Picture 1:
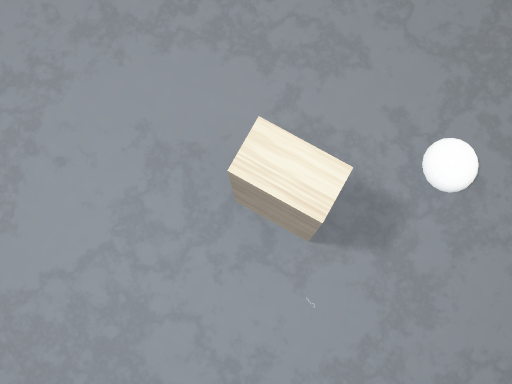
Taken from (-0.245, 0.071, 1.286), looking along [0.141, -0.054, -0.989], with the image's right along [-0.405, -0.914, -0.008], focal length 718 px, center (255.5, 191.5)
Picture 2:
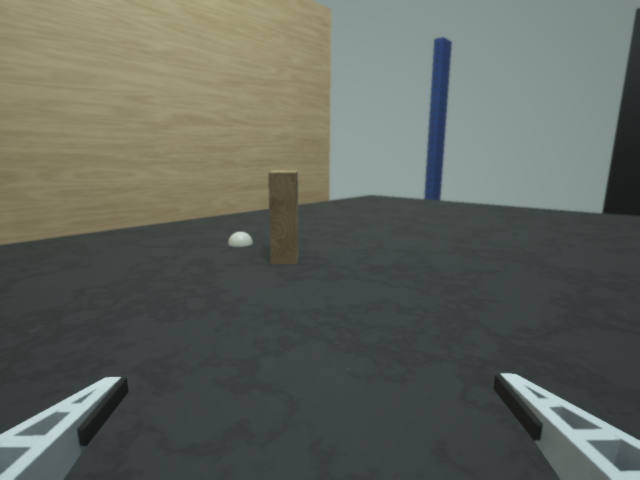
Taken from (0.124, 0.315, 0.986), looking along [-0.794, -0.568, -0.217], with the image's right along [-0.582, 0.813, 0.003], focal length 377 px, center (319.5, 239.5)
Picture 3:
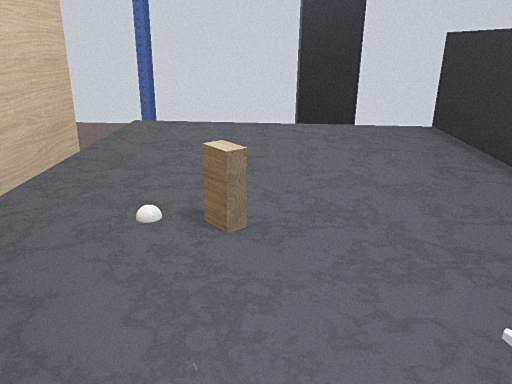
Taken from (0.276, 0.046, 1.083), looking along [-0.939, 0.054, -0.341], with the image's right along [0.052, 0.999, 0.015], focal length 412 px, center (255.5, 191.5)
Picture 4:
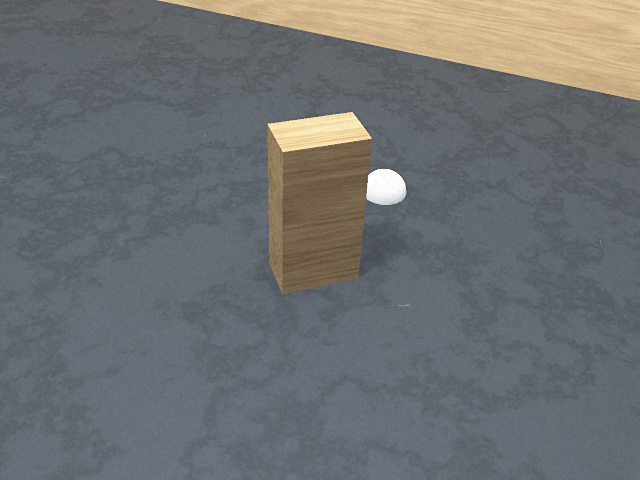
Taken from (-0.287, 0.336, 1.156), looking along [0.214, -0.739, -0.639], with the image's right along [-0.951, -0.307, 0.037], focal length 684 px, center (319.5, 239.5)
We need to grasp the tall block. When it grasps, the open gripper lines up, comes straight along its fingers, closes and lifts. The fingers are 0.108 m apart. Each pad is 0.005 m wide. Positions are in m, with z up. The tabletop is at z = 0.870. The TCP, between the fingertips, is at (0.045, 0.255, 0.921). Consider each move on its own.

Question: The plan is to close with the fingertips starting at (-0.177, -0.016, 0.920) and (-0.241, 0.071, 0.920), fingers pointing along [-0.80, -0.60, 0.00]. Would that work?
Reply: Yes

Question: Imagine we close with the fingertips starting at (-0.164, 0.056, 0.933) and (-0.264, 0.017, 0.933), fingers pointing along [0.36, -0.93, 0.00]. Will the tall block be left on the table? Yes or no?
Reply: Yes

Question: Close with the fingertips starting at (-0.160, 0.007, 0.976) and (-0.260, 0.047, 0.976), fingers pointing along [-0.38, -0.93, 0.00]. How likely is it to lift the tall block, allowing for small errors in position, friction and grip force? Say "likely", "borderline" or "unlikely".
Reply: unlikely

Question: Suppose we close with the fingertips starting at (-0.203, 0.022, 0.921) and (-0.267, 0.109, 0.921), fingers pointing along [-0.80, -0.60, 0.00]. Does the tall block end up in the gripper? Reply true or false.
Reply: false

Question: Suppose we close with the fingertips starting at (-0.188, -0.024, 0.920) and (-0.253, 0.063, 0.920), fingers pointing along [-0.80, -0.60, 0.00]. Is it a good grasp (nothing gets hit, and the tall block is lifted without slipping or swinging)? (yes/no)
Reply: yes

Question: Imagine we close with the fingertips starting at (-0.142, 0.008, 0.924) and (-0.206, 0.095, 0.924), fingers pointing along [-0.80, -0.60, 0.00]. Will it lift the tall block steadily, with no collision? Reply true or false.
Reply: false

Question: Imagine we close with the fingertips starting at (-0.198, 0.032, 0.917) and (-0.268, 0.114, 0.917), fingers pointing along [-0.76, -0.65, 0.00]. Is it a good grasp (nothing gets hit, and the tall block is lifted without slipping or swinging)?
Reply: No.

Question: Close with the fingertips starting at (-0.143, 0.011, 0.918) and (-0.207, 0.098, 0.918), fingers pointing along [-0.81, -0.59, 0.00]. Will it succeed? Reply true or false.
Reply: false
